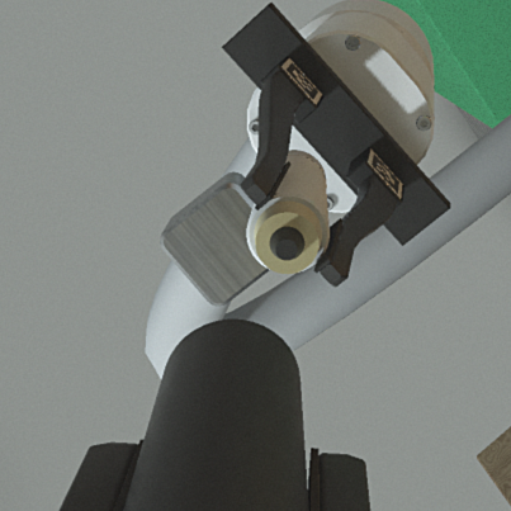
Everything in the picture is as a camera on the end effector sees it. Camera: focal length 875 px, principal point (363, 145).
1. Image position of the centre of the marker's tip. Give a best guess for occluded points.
(286, 250)

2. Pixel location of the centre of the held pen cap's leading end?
(232, 382)

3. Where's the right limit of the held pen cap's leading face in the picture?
(299, 391)

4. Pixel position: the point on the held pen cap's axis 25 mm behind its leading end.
(220, 486)

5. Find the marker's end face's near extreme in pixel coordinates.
(288, 239)

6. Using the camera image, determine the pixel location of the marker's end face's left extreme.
(275, 248)

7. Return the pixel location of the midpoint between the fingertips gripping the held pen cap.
(229, 460)

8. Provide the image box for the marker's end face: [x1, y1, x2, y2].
[275, 239, 297, 260]

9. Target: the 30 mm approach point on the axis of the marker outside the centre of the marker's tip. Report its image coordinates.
(281, 297)

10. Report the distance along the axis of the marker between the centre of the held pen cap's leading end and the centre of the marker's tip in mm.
60 mm

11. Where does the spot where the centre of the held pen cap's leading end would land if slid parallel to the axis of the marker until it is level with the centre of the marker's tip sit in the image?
(259, 259)

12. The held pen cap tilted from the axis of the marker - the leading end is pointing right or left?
Left

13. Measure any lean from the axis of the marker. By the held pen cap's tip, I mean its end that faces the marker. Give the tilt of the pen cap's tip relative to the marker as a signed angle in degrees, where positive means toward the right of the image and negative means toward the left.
-3°

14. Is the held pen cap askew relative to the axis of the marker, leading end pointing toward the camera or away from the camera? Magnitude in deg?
Toward, 1 degree

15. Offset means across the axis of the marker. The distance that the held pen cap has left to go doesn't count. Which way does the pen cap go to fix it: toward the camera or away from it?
Toward the camera, 3 mm.

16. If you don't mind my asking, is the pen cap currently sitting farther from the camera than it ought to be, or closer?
farther
